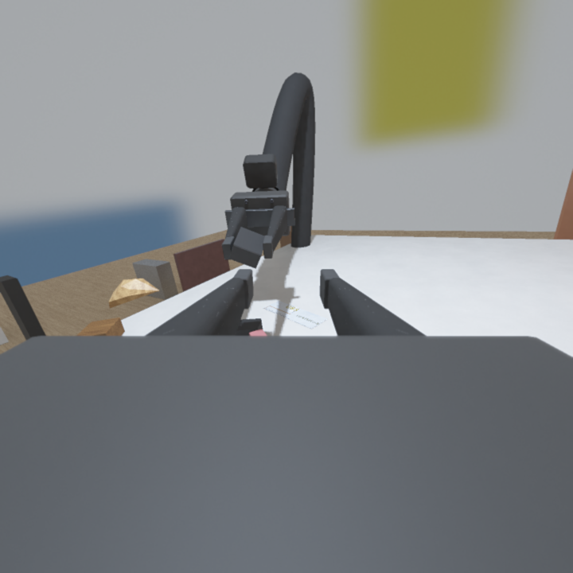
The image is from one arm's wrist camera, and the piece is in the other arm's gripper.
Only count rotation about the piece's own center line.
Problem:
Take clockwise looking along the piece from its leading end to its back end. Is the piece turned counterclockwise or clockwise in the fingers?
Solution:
Clockwise
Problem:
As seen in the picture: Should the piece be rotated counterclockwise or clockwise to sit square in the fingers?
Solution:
Counterclockwise
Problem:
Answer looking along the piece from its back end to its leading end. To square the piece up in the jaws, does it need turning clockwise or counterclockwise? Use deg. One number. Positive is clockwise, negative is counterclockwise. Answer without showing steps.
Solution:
25.4
